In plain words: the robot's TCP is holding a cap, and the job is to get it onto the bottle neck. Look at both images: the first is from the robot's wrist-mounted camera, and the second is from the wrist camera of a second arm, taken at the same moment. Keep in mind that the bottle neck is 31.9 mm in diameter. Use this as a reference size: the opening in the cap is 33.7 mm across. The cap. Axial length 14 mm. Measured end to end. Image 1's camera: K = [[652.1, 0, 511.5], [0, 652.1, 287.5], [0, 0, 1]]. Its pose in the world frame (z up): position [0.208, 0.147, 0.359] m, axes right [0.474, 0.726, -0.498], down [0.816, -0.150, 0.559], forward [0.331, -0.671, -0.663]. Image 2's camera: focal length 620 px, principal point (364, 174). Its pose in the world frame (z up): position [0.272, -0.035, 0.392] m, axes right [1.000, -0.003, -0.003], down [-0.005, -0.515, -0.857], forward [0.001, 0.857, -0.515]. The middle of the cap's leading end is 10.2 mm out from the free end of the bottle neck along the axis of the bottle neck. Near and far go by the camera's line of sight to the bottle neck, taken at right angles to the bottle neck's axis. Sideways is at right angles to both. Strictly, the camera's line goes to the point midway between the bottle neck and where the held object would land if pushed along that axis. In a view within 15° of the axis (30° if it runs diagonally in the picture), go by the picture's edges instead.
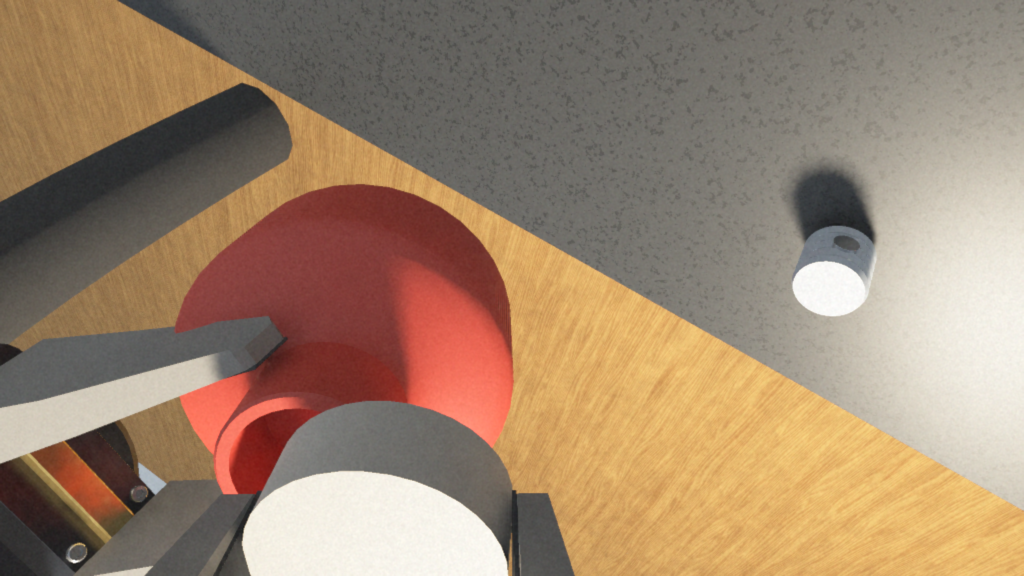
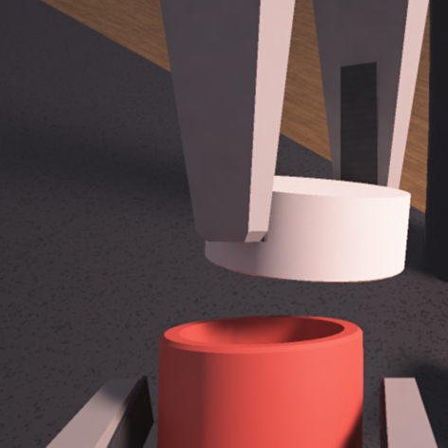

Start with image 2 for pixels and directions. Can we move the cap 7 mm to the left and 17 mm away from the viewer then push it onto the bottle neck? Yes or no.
No. That move goes the wrong way. Tilt the cap's tail end 4° to the left and 9° away from the viewer, pivoting on its leading end. Move the cap 7 mm to the left and 17 mm toward the viewer. Then push it straight on.

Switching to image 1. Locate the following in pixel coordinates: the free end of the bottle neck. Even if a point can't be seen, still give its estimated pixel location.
(304, 472)

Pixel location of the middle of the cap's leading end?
(396, 491)

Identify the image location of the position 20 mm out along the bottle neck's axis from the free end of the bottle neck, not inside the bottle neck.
(266, 557)

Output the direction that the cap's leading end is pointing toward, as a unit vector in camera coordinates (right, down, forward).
[0.06, -0.50, 0.87]

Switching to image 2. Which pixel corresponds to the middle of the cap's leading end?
(305, 259)

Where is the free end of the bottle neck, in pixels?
(263, 329)

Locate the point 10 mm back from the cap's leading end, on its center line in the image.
(310, 207)

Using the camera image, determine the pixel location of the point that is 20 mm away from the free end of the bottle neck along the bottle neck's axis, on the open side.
(264, 204)

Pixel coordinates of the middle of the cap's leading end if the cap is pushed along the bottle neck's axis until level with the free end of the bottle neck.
(305, 313)

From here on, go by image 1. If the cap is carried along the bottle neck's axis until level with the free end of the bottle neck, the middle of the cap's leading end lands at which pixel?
(405, 452)

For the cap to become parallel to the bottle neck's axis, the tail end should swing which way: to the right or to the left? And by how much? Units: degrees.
1° right

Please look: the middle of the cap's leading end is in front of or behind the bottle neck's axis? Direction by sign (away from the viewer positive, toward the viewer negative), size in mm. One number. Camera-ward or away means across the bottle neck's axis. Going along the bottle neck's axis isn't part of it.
-10
